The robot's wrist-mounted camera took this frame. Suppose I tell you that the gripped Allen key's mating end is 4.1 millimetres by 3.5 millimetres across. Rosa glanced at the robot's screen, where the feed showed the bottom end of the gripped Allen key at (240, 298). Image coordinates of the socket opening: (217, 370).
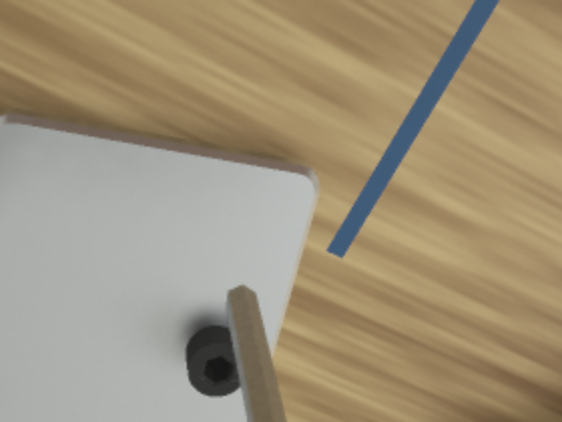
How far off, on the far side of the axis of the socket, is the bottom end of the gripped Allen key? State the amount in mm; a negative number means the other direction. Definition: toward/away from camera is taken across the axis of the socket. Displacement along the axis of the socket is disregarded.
-26
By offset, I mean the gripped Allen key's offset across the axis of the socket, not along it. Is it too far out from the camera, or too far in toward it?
Too far in toward the camera, 26 mm.
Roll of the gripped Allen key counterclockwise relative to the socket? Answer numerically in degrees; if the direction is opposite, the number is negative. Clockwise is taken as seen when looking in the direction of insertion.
5
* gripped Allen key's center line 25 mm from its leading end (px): (263, 405)
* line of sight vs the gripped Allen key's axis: 27°
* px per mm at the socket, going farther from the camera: 5.4
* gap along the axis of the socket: 29 mm
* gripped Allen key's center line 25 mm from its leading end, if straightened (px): (263, 405)
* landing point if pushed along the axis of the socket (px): (221, 207)
